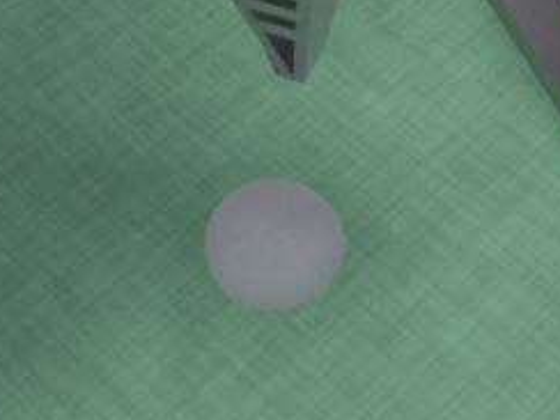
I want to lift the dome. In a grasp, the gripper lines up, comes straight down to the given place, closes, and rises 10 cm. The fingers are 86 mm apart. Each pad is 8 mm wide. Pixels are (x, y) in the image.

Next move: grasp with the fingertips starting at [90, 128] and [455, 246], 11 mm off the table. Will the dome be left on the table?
Yes.
